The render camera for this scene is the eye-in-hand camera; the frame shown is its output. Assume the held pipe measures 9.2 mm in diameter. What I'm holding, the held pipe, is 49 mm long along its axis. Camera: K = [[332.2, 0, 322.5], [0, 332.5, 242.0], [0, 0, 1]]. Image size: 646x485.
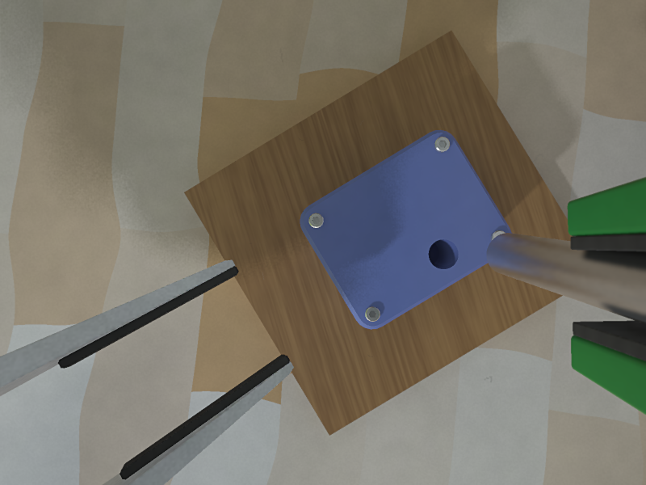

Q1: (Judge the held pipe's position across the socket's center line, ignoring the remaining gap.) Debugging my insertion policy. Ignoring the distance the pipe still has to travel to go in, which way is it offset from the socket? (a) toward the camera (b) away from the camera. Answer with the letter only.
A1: b
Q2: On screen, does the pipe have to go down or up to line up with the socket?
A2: Down
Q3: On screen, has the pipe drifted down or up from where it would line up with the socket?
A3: Up
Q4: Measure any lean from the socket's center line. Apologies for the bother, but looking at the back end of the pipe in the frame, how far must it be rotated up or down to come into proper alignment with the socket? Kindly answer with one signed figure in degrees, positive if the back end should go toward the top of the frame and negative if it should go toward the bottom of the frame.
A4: +7°
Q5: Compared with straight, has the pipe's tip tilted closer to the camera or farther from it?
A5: Closer to the camera.
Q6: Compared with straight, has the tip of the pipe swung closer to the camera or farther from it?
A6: closer
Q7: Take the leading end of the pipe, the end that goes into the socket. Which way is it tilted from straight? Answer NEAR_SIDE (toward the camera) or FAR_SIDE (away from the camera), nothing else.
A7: NEAR_SIDE
